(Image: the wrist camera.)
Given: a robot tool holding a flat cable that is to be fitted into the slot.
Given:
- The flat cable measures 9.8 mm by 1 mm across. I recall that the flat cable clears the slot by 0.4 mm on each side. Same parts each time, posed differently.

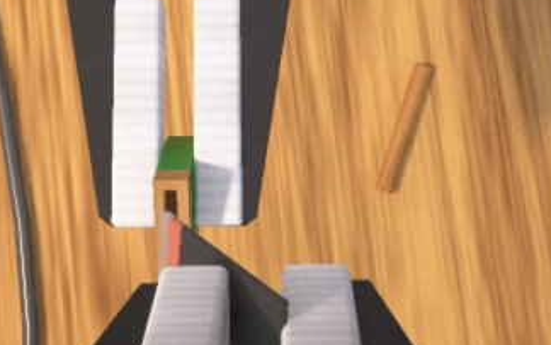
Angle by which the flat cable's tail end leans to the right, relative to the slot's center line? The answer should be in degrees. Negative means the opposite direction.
16.6
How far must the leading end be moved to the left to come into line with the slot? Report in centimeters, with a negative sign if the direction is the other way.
0.0
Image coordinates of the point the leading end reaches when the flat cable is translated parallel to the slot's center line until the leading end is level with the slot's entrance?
(171, 215)
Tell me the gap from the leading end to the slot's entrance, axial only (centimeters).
1.2 cm

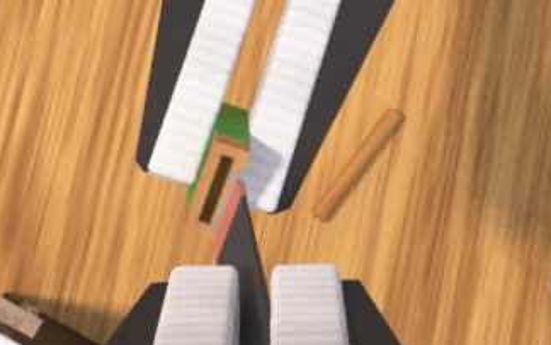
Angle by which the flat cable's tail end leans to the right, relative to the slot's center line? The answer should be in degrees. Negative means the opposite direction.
4.5
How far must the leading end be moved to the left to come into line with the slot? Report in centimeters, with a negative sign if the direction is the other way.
0.1
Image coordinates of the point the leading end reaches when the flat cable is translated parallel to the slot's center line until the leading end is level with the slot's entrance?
(226, 186)
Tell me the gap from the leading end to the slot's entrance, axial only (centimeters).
0.6 cm

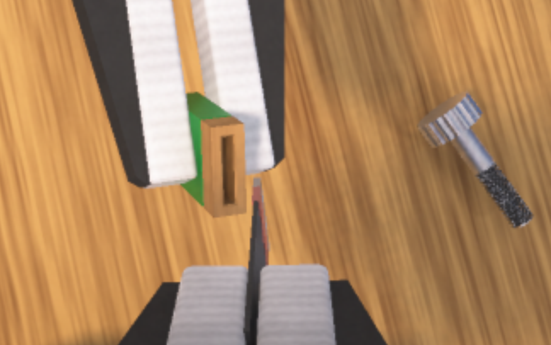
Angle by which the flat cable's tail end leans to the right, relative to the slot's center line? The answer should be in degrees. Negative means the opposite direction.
-21.5
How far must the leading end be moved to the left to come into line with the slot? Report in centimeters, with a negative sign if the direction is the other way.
0.0
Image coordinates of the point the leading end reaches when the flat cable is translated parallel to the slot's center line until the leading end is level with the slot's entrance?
(228, 183)
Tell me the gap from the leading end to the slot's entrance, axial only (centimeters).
1.4 cm

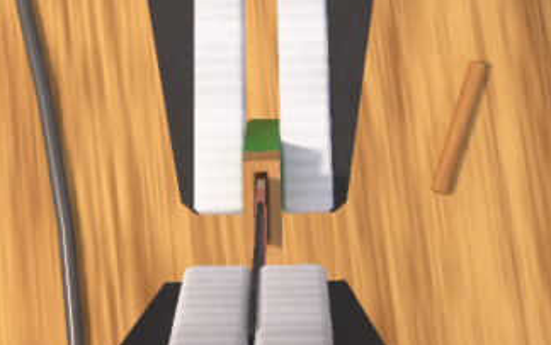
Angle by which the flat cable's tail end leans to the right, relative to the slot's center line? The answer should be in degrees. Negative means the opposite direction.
0.0
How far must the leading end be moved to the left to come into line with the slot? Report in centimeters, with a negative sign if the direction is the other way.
0.0
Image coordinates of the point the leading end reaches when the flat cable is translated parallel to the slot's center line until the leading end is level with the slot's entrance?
(262, 209)
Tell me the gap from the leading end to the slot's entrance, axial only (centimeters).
0.1 cm

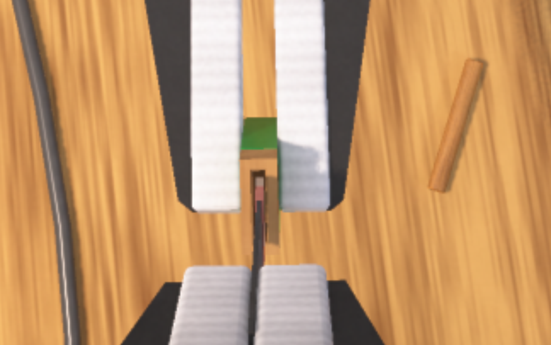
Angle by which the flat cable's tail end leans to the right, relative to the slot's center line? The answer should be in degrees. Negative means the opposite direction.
0.0
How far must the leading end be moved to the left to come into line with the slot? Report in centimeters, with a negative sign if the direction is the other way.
0.0
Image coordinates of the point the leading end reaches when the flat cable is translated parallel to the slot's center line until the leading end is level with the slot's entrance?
(261, 207)
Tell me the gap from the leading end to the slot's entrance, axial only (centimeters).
0.2 cm

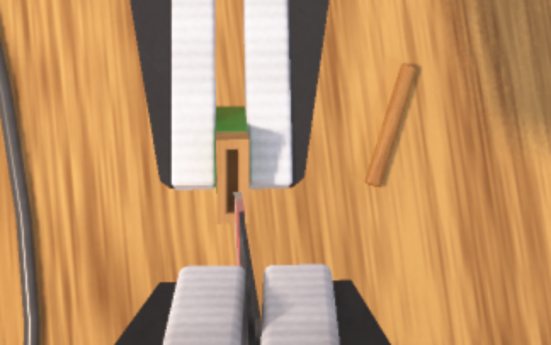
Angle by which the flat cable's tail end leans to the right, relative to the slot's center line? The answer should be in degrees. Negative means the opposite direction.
1.1
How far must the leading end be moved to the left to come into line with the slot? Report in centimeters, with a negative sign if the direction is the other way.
0.0
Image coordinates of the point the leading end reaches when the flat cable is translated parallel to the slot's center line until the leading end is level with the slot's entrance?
(234, 173)
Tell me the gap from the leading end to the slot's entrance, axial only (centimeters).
2.6 cm

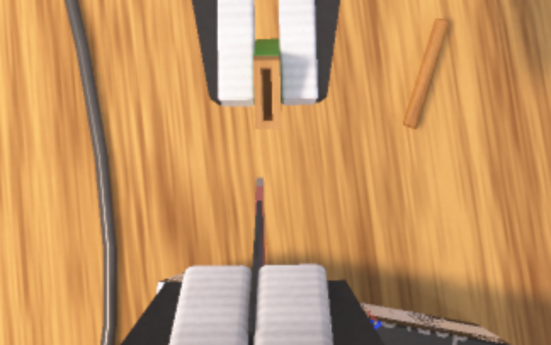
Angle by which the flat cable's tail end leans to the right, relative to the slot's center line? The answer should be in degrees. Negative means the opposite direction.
0.0
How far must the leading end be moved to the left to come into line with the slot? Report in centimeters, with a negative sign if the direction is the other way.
0.0
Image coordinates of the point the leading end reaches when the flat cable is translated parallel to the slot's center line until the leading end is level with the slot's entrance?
(267, 94)
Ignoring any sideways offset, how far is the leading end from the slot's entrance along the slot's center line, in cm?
Can't tell exactly when looking along the axis: roughly 6.5 to 8.9 cm. A look from the side would settle it.

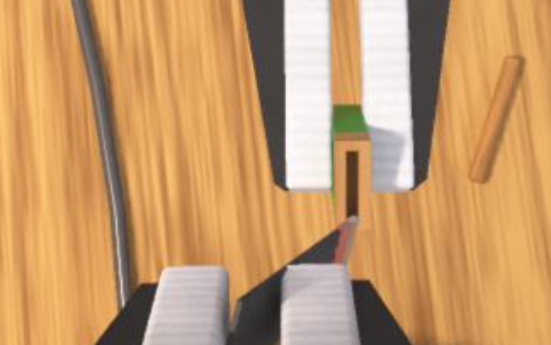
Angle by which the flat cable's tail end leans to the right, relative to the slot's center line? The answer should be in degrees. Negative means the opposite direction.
-15.2
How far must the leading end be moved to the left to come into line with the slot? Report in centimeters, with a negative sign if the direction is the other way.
-0.2
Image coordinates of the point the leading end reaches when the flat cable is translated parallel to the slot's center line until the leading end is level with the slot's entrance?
(340, 206)
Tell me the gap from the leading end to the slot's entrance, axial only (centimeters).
1.8 cm
